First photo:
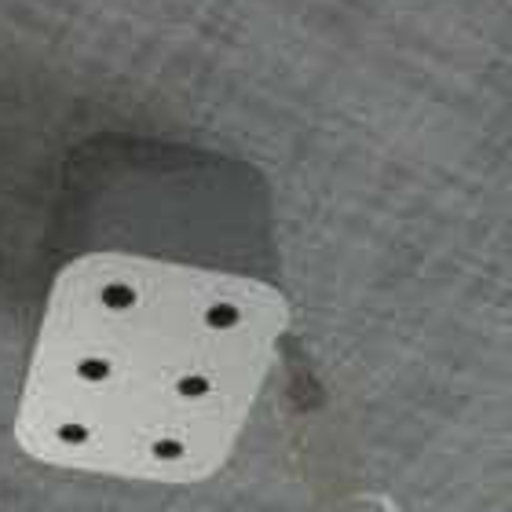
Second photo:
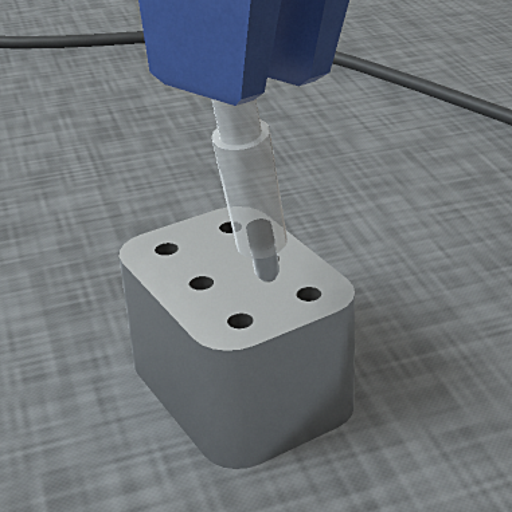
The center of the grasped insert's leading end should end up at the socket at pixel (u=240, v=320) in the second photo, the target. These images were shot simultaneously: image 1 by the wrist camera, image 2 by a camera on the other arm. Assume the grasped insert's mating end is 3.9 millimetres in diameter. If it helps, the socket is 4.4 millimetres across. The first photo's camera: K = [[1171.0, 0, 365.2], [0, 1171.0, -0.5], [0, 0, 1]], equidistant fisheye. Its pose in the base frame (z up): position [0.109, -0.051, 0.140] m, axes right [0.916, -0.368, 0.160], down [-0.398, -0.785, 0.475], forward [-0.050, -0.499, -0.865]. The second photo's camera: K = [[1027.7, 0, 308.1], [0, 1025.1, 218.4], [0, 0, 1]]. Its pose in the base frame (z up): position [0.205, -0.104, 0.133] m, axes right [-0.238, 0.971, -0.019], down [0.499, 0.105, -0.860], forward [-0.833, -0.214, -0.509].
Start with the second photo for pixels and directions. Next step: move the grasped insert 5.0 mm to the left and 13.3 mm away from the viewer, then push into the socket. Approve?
Not yet. Swing the grasped insert's back end 6.5° to the right and 6.9° away from the viewer, pivoting on its tip. Then make that move, and guide it straight in.
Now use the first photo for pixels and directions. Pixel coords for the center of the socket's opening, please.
(222, 316)
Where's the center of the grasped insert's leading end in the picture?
(284, 339)
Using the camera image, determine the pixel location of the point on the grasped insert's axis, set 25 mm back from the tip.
(352, 506)
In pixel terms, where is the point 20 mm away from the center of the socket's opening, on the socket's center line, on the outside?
(233, 429)
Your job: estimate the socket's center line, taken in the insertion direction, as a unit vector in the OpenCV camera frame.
[-0.16, -0.48, 0.87]
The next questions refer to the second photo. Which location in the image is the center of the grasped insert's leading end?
(268, 276)
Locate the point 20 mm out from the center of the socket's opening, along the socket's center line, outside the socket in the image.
(233, 222)
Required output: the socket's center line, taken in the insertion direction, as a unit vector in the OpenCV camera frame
[0.02, 0.86, 0.51]
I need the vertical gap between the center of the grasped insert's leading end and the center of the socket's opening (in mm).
17.7 mm
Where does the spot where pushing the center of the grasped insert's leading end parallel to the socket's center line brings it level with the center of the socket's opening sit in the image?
(272, 367)
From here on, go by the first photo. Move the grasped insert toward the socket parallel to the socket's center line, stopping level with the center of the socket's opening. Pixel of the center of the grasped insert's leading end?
(269, 241)
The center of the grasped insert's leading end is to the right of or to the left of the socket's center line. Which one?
Right
